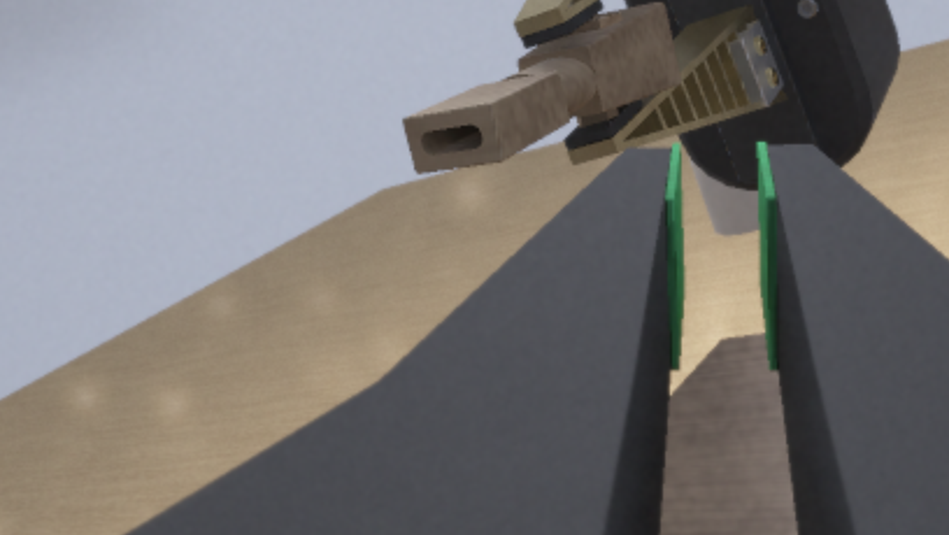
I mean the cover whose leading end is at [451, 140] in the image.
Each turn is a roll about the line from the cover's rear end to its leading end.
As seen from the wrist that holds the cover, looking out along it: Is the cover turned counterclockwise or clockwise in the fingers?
counterclockwise
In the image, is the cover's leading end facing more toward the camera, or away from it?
toward
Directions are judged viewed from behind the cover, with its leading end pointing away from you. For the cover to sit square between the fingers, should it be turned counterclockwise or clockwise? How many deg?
clockwise, 7.2 deg
